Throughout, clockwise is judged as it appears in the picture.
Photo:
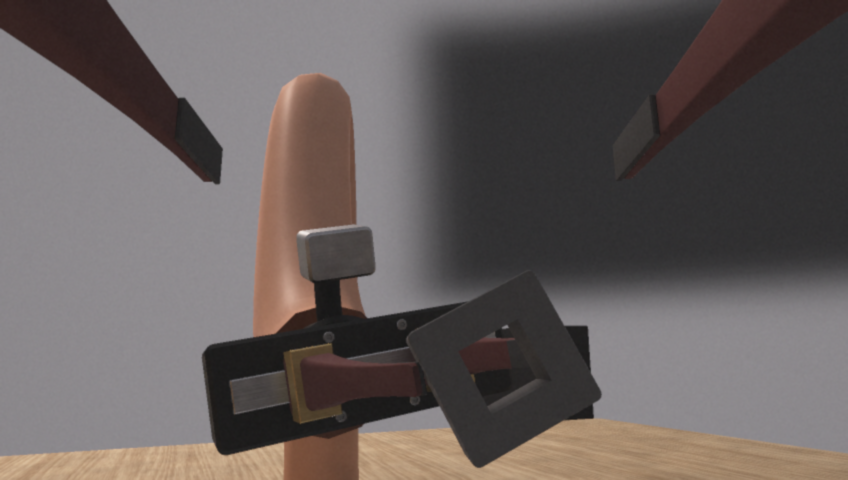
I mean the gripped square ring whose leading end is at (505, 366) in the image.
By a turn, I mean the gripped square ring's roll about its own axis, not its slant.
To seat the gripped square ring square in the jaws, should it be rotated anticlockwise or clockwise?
Clockwise
